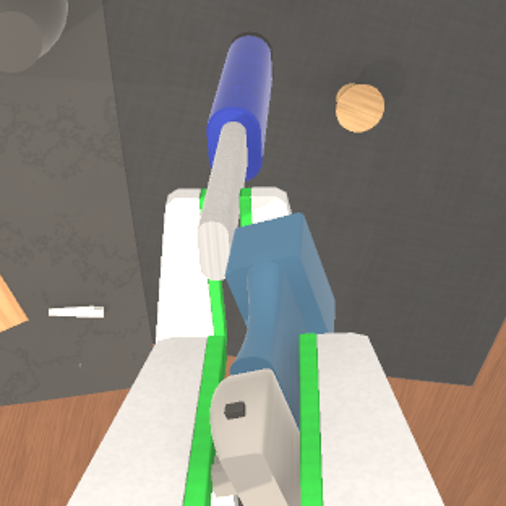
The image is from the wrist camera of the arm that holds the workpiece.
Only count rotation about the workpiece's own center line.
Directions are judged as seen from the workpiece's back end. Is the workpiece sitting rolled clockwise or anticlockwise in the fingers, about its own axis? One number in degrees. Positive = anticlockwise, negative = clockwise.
16

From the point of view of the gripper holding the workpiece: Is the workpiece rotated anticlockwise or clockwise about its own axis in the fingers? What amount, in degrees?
Anticlockwise, 16°

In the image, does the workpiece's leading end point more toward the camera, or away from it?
Away

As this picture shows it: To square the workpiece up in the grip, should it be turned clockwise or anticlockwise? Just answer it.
Clockwise

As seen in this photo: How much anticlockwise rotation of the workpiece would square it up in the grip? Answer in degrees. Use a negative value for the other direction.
-16
